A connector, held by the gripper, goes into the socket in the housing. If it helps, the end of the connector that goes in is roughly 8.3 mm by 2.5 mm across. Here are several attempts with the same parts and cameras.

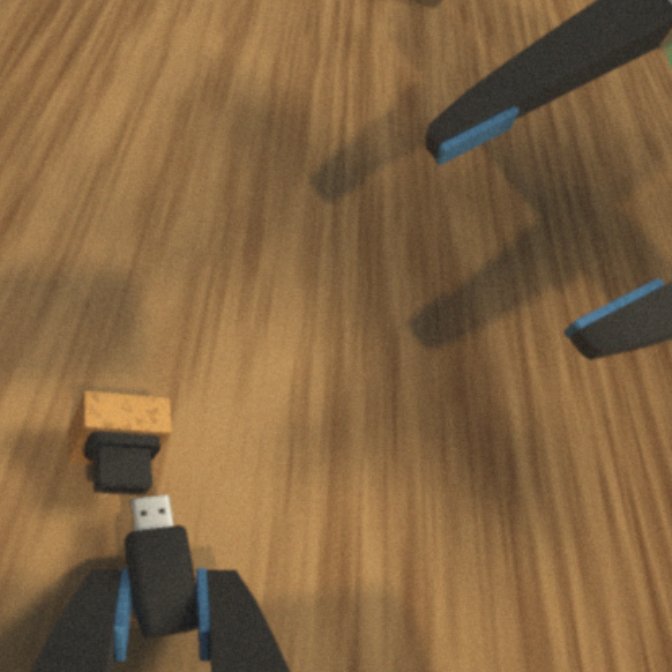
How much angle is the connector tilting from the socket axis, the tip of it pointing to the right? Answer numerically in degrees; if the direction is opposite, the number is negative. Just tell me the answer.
-5.9

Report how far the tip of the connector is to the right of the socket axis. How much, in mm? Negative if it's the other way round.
5.2

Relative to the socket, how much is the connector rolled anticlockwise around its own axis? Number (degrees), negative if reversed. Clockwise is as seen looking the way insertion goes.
8.3

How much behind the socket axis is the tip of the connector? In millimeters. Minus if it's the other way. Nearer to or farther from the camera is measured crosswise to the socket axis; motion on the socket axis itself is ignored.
1.4

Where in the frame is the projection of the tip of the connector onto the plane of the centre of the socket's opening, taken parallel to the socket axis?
(149, 490)

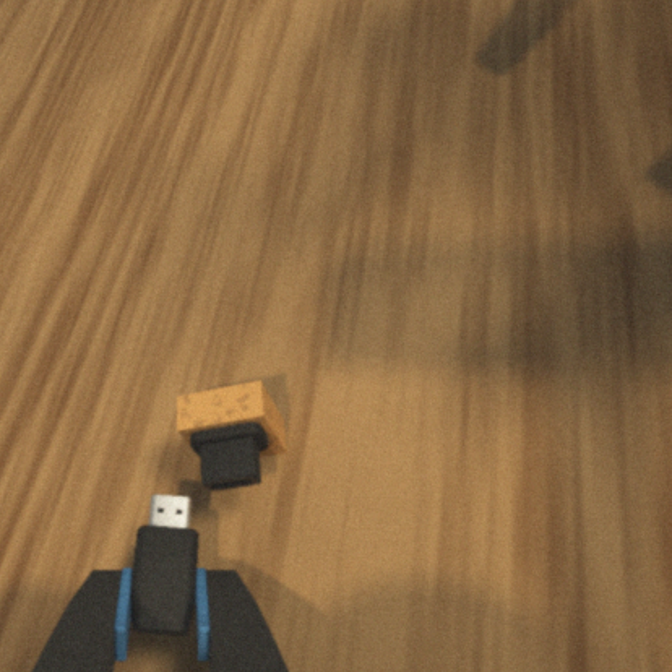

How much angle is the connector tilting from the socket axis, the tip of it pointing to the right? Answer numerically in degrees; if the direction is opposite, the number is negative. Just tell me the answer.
4.7

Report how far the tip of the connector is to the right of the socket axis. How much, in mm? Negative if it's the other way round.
-12.1

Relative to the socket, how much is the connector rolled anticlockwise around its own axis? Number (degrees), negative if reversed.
-21.5

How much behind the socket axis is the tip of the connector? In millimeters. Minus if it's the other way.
4.9

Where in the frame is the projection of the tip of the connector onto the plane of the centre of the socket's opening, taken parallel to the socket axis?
(171, 494)

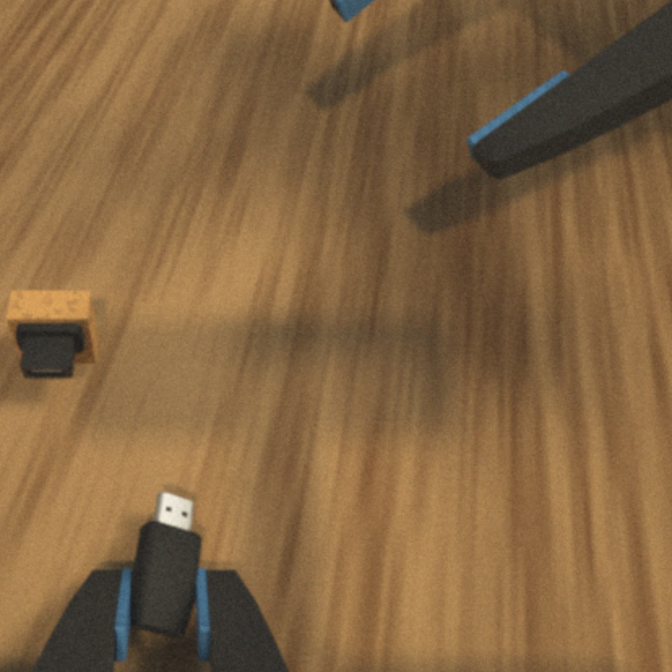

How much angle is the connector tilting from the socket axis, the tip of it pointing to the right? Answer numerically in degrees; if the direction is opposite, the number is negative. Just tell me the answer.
7.6

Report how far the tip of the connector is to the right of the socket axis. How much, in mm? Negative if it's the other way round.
29.0

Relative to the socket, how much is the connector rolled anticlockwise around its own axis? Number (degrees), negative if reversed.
-27.4

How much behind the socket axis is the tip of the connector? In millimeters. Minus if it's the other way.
0.9

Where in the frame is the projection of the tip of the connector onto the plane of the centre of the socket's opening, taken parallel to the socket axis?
(176, 382)
